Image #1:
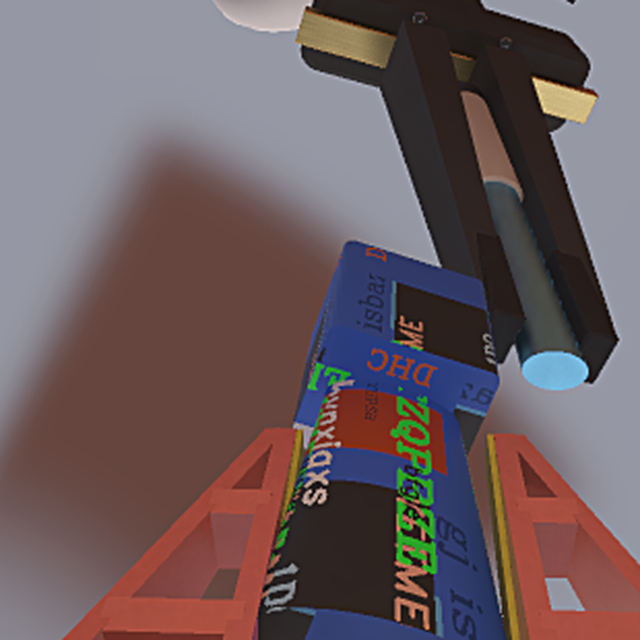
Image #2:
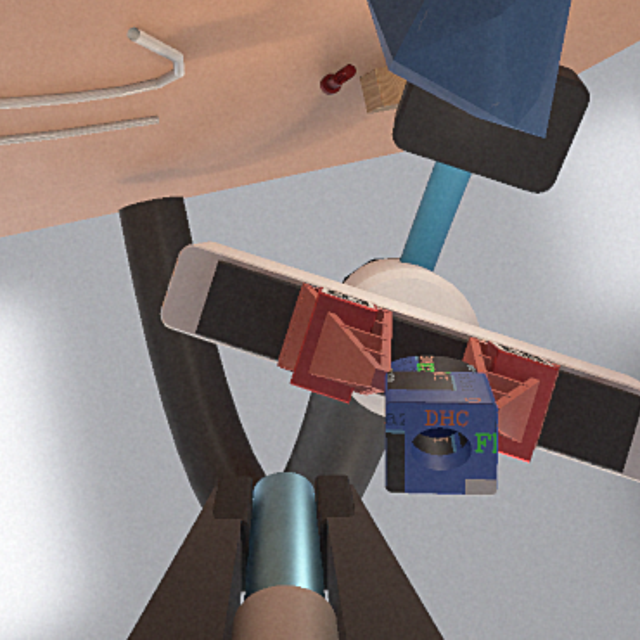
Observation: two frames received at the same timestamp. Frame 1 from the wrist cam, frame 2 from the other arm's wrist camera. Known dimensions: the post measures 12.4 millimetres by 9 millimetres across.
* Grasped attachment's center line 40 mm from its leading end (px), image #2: (431, 384)
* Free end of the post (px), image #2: (283, 493)

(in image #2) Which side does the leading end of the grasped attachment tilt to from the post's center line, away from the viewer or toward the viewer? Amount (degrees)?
Away, 4°

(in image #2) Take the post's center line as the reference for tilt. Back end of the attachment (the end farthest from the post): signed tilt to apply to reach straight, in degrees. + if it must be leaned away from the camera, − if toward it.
4°

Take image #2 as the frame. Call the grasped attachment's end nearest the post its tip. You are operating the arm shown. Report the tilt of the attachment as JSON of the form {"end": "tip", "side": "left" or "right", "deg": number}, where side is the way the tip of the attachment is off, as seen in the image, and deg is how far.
{"end": "tip", "side": "left", "deg": 8}

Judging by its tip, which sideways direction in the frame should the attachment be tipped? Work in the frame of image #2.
Right

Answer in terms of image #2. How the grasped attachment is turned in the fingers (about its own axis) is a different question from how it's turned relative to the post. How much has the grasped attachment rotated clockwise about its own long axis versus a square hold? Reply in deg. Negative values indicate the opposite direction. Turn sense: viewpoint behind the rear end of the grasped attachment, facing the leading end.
18
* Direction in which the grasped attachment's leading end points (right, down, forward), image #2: [-0.09, 0.09, -0.99]
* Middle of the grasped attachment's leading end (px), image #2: (441, 449)
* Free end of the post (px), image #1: (555, 371)
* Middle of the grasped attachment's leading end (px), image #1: (396, 310)
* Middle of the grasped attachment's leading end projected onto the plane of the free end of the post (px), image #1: (395, 299)
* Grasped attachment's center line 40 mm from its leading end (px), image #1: (387, 568)
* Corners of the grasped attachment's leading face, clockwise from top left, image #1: (346, 236), (485, 280), (443, 379), (310, 338)
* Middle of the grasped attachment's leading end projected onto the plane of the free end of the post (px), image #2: (443, 452)
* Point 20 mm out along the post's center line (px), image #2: (283, 462)
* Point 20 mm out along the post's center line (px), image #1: (594, 485)

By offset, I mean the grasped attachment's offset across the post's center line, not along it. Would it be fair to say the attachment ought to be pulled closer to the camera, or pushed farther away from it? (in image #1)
pushed

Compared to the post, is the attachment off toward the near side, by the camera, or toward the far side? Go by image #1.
Toward the near side, 24 mm.
